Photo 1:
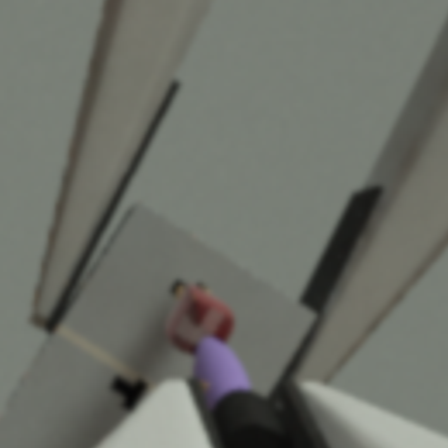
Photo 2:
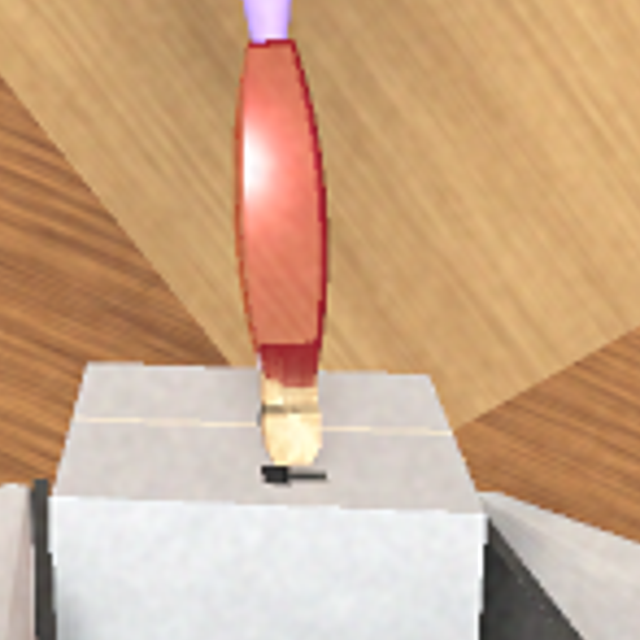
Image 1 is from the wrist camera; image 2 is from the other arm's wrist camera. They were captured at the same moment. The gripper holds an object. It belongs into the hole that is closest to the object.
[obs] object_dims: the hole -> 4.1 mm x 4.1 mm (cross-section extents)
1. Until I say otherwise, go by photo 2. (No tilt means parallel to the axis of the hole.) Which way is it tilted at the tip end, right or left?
right
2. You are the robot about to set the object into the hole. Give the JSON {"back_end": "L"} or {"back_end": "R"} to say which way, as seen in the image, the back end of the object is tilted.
{"back_end": "L"}
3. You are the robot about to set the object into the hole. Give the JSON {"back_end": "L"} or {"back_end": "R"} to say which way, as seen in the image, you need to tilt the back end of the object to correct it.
{"back_end": "R"}
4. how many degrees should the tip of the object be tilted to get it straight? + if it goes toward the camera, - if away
-12.2°
